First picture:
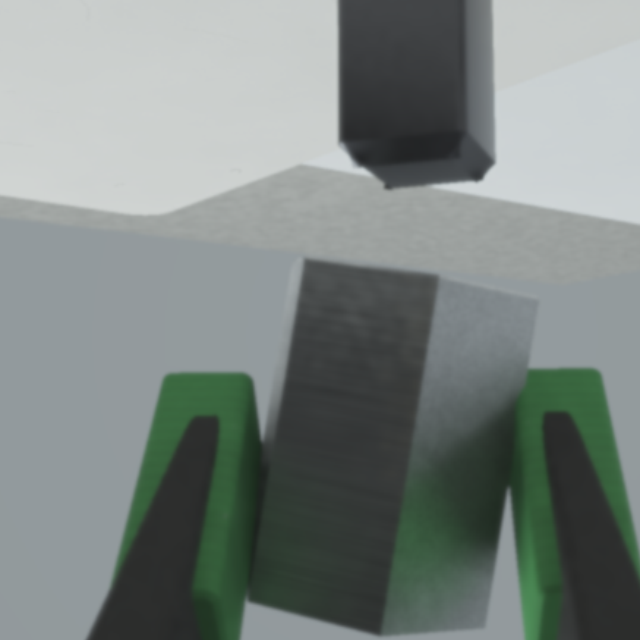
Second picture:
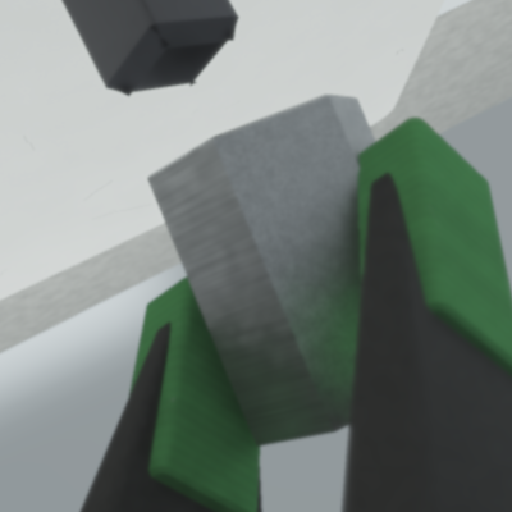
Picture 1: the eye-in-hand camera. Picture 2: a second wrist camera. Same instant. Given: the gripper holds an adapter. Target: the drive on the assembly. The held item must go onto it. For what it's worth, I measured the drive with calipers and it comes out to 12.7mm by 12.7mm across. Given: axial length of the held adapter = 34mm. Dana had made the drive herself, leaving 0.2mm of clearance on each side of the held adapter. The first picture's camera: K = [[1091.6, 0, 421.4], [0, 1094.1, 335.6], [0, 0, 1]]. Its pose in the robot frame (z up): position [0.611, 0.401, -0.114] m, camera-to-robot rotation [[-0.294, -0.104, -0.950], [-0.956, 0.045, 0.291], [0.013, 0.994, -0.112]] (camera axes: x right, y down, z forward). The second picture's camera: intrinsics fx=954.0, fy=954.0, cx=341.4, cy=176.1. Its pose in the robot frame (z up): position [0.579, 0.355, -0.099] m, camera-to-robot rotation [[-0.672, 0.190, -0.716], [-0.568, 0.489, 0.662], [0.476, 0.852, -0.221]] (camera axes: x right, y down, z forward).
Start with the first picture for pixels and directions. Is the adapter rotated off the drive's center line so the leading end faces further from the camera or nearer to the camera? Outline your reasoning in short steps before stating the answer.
If it were straight, the adapter would be seen about 80° from end-on
It's seen about 87° from end-on
Its back end leans 87 - 80 = 7° further from the camera, so its leading end points nearer to the camera
=> Nearer
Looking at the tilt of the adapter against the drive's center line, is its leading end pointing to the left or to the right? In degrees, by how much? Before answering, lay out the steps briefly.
Leading end at (411,277)
30 mm back along its center line: (364,560)
If it were straight, that would be at (414,569)
The difference has a component of 50.9 px to the left
At about 9.68 px/mm, that's 50.9 / 9.68 = 5.3 mm
Its back end leans asin(5.3 / 30) = 10° that way, so its leading end points to the right
=> Right, 10°
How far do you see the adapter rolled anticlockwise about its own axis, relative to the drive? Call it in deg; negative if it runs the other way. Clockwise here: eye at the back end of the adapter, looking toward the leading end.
1
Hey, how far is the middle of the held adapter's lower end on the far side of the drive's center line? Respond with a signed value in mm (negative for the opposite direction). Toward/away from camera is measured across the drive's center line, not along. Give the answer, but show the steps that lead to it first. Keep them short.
The first picture: leading end at (411,277), drive at (419,174)
The second picture: leading end at (254,134), drive at (180,66)
Let g be the gap along the axis, d the offset away from the first picture's camera, and s the offset to the right in the first picture
s ≈ -1.0 mm
In the first picture it looks 10.6 mm out along the axis: 0.97 g + 0.26 d = 10.6
In the second picture it looks 4.1 mm across the axis (right is positive): 0.52 d + 0.86 s = 4.1
Solving: g = 8.4 mm, d = 9.5 mm
=> 9.5
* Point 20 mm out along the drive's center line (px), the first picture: (422,380)
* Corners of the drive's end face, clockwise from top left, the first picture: (350,166), (457,155), (485,182), (386,191)
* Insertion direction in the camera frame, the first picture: [-0.01, -0.99, 0.11]
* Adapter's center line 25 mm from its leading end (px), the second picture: (334,326)
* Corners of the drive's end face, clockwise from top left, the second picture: (163,44), (237,35), (194,86), (122,98)
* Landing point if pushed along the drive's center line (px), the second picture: (223,76)
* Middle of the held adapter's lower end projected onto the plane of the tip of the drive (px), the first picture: (410,198)
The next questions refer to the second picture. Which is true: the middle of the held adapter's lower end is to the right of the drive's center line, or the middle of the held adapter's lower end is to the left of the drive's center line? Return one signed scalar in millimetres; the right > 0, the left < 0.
3.9
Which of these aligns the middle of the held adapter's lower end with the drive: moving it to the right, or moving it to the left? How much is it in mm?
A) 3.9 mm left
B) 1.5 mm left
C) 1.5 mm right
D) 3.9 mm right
A
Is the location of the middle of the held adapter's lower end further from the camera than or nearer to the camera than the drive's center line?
Further
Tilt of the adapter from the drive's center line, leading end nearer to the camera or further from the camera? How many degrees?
Nearer, 11°
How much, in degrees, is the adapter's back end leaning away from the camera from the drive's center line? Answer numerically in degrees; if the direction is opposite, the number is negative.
11
